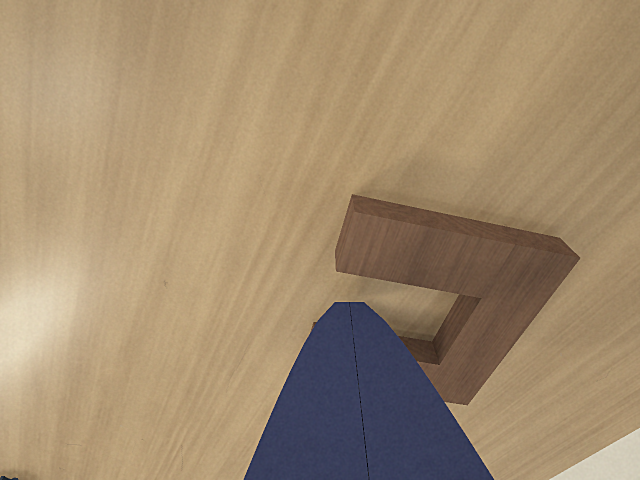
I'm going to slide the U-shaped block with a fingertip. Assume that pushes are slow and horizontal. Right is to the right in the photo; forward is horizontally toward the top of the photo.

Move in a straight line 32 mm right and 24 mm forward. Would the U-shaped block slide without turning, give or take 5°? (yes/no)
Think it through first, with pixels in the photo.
The push goes from (348, 309) to (444, 257).
In the photo, it goes mostly right.
The center of mass is at (431, 318).
The push's line passes above the center of mass.
Pushing right, above the center of mass, turns it clockwise.
Answer: no
